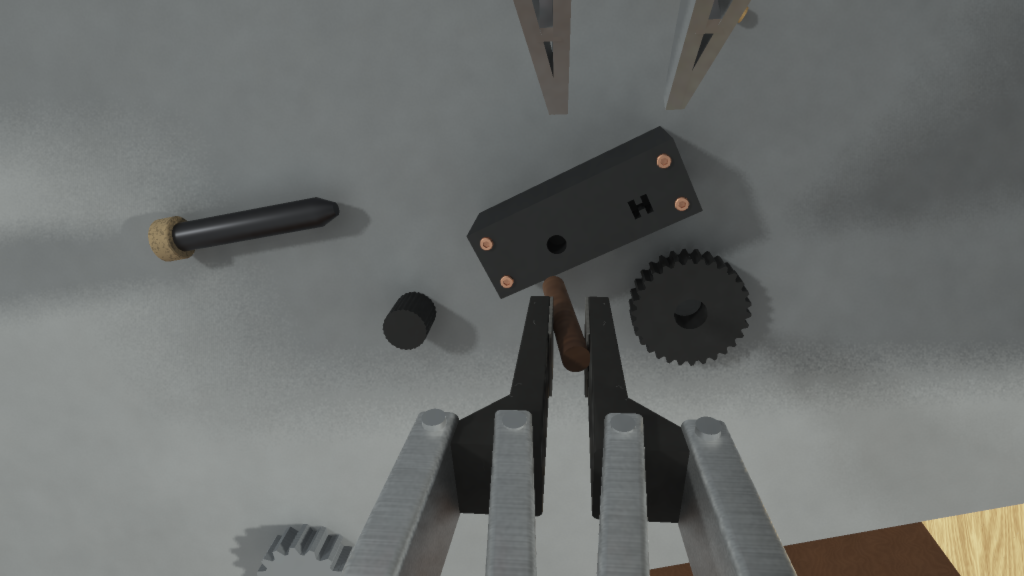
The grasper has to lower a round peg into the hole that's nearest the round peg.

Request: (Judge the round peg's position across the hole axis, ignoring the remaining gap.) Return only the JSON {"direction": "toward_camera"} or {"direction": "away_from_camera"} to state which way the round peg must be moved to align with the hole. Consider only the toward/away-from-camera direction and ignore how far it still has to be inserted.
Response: {"direction": "toward_camera"}

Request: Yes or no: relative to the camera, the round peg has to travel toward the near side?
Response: Yes

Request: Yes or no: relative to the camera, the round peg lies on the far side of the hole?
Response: Yes

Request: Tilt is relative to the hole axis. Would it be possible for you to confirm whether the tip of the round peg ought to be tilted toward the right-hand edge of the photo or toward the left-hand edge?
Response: It ought to be tilted toward the right-hand edge.

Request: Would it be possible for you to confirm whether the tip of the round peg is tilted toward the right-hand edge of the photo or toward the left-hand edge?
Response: It is tilted toward the left-hand edge.

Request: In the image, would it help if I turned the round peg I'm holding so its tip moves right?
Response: Yes
